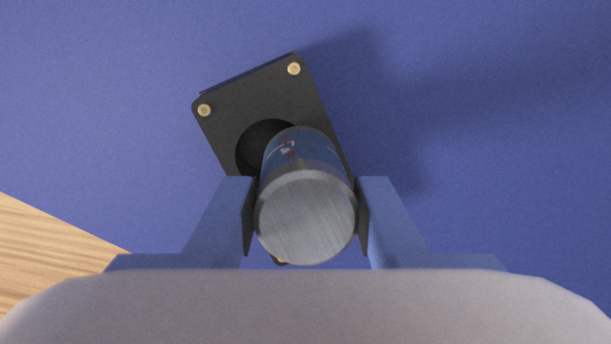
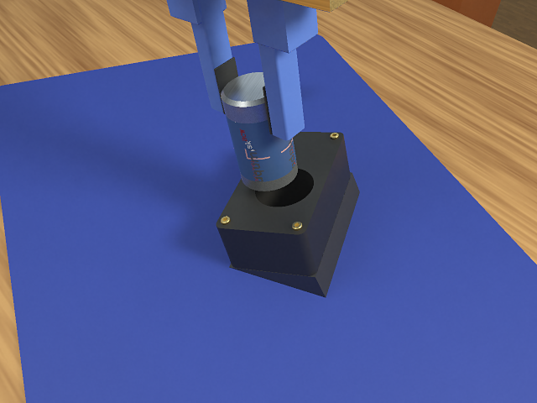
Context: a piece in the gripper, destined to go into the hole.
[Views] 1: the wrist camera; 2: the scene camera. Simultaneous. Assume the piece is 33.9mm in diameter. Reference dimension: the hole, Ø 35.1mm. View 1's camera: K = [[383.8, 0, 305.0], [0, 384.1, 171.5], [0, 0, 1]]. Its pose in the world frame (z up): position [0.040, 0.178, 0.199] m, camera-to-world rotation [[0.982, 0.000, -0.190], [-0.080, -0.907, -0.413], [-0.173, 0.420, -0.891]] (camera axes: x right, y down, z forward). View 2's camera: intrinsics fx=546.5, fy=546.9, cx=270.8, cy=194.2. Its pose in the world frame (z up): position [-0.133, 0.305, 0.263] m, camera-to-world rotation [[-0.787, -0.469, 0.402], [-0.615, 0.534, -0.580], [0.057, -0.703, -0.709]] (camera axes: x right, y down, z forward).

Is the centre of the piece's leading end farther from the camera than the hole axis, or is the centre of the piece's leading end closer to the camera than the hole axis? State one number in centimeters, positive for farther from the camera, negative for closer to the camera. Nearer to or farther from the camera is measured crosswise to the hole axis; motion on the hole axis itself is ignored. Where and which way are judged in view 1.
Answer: 0.4
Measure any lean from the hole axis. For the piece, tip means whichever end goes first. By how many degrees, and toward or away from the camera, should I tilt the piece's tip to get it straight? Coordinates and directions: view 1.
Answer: 2 degrees, away from the camera.
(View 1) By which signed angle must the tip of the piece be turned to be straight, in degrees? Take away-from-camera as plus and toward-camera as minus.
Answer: +2°
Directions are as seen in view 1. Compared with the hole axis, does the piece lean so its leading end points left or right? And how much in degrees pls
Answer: right, 3°
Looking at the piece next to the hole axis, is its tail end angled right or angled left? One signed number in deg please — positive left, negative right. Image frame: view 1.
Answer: 3
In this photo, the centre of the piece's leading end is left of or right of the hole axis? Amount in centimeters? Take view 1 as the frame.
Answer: right, 1.2 cm
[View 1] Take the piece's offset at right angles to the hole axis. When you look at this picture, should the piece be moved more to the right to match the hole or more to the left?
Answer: left
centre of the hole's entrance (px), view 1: (273, 156)
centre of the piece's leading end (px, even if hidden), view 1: (300, 160)
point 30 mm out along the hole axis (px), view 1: (274, 177)
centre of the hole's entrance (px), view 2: (284, 186)
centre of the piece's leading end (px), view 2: (270, 175)
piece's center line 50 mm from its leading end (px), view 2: (255, 103)
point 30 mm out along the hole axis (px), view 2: (273, 145)
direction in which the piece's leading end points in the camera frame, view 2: [0.16, 0.75, 0.64]
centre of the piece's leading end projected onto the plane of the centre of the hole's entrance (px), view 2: (271, 178)
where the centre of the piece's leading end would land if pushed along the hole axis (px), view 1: (300, 159)
